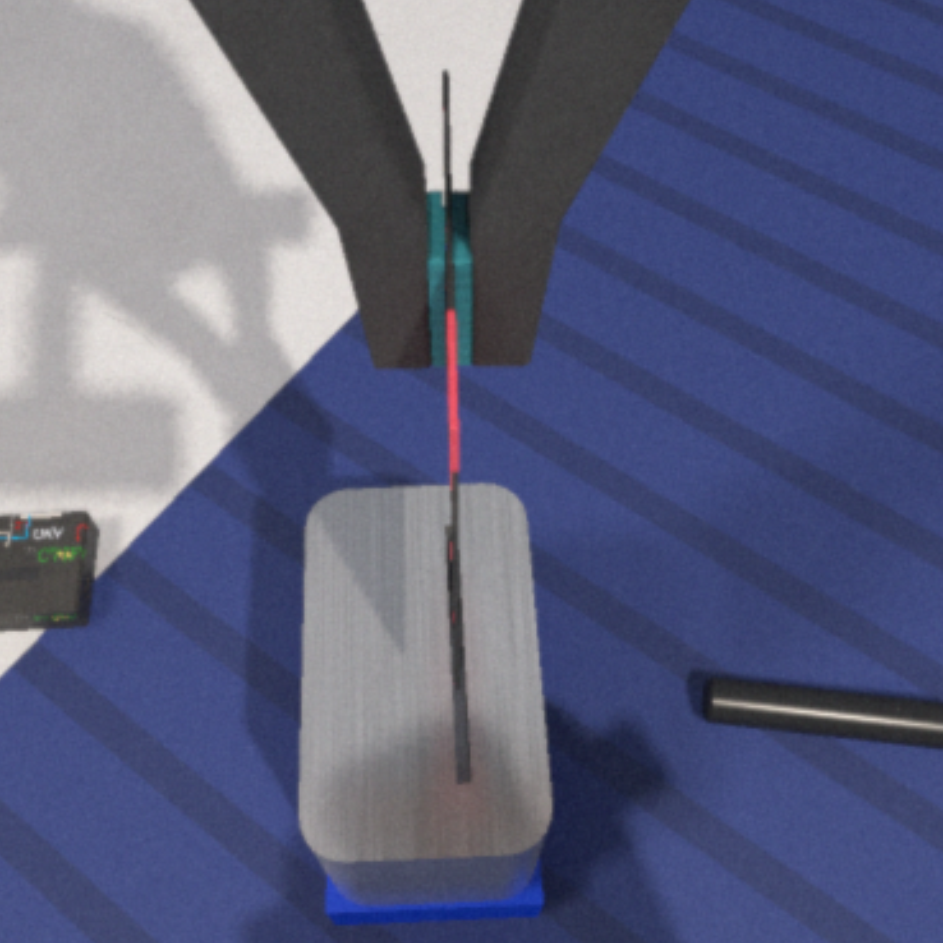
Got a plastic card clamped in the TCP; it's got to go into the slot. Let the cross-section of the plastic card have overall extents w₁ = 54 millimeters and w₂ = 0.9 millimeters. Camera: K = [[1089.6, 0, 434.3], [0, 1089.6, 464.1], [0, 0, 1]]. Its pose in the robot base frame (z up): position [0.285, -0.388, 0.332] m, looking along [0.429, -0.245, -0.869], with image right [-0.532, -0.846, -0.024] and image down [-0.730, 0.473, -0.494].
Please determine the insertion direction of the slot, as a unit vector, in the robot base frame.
[0.00, 0.00, -1.00]
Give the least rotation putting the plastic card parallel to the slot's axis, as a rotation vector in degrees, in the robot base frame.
[0, 0, 0]
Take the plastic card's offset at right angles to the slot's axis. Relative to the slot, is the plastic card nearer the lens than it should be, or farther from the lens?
Farther
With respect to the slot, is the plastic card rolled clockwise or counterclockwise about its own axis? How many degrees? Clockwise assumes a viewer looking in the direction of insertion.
clockwise, 1°
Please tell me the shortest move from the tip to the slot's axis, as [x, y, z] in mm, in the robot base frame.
[-6.3, 3.5, 0.0]
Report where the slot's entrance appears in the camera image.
(457, 646)
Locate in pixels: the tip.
(453, 547)
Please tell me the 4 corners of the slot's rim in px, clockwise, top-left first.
(444, 525), (458, 524), (471, 783), (456, 784)
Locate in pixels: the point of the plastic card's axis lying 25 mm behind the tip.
(452, 482)
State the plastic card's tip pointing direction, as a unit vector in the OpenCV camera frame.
[0.02, 0.50, 0.87]
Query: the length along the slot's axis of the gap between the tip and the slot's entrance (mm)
32 mm
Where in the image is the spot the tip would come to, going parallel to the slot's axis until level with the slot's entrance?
(455, 613)
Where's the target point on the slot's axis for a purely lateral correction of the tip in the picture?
(456, 584)
